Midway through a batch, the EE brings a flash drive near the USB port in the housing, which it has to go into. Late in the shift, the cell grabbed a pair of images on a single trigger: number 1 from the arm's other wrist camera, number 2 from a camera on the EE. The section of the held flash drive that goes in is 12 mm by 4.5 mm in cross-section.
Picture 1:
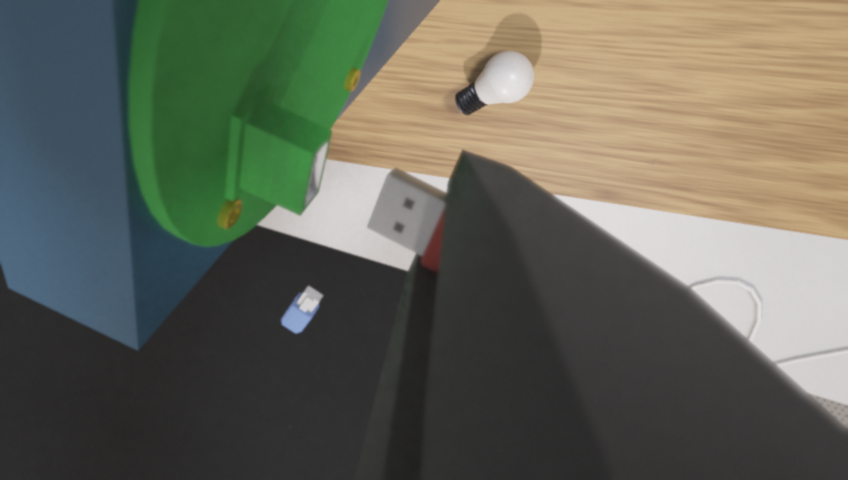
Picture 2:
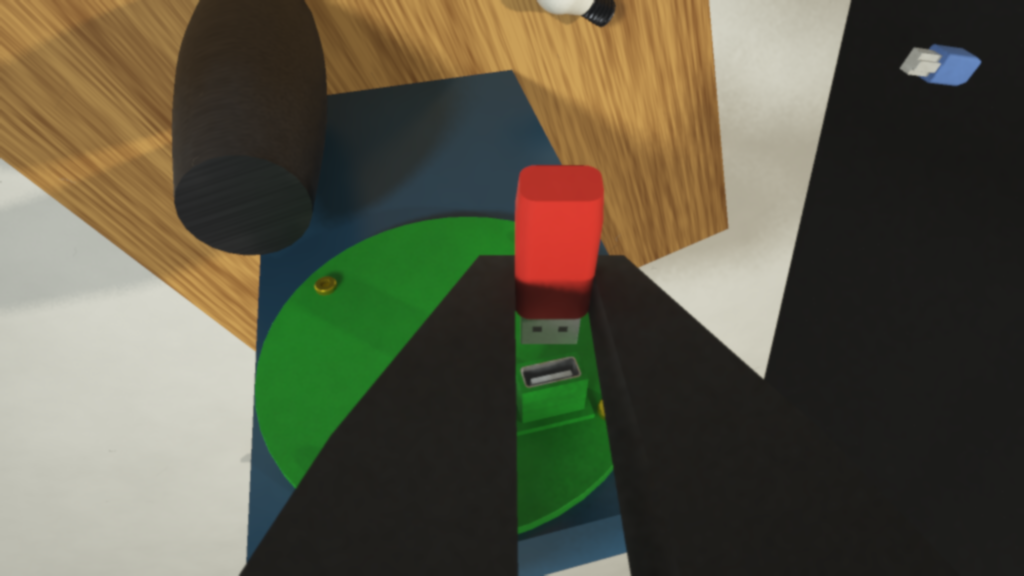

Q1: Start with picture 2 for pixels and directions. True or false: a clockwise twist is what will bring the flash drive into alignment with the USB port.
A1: False
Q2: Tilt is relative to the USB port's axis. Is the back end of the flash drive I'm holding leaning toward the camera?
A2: Yes.
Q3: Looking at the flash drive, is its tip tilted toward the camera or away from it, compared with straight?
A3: away
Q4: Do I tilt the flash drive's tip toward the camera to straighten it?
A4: Yes.
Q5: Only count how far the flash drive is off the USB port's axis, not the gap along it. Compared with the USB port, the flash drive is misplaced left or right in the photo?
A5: Left
